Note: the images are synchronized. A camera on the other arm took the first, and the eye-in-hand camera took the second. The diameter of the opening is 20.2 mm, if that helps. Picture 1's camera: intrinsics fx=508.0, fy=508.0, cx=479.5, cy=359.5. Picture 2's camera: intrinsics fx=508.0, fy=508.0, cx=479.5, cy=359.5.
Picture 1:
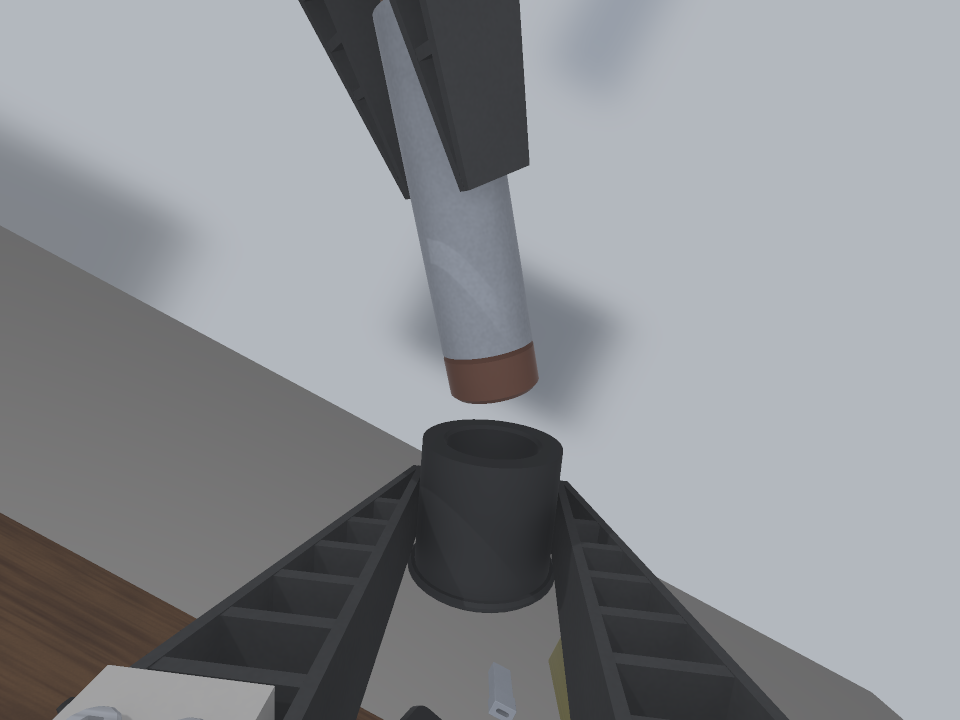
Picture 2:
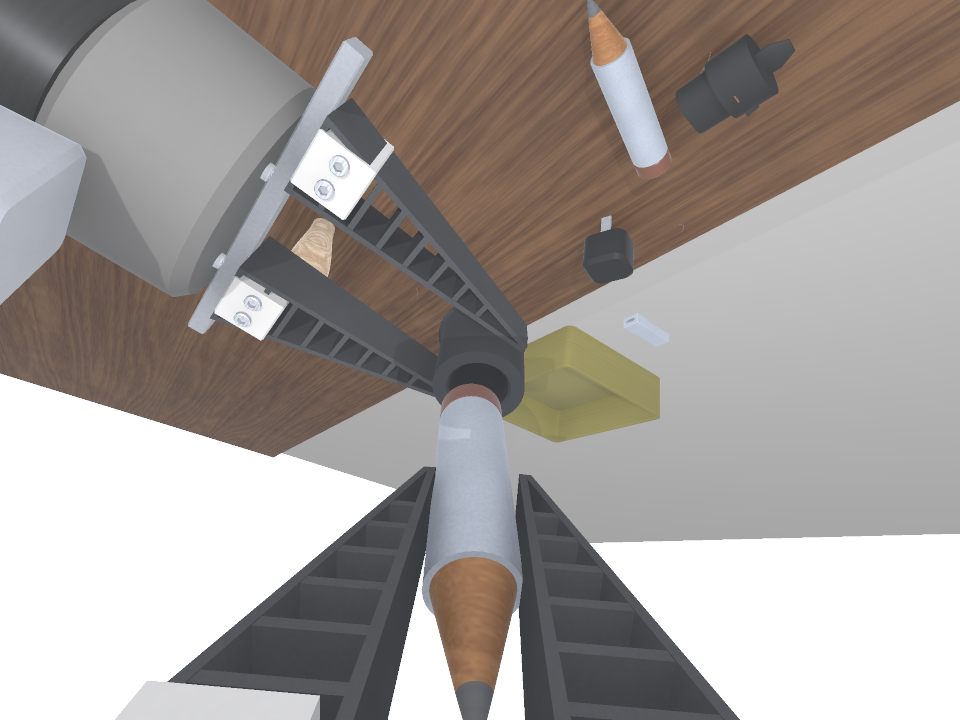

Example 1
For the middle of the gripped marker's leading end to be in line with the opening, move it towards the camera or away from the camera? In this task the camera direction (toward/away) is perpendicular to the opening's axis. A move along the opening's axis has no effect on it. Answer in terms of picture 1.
Away
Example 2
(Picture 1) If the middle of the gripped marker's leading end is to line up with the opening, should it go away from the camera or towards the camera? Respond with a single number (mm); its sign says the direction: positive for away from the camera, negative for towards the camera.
2.3
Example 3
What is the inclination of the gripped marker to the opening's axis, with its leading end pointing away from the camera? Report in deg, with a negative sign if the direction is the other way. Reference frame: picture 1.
6
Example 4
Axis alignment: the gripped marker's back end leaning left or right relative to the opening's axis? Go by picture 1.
Left
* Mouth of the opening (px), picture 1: [492, 440]
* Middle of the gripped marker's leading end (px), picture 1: [495, 388]
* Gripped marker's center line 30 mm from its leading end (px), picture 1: [469, 244]
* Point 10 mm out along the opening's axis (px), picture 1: [497, 396]
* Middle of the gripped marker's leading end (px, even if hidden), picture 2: [470, 409]
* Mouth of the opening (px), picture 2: [478, 388]
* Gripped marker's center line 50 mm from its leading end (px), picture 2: [472, 516]
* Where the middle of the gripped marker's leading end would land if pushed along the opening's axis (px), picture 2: [473, 383]
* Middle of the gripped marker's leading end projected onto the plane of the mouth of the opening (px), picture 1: [490, 444]
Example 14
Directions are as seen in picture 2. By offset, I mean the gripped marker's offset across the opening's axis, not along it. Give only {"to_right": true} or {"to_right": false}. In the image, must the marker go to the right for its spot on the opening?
{"to_right": true}
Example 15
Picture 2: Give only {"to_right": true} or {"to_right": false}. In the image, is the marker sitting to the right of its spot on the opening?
{"to_right": false}
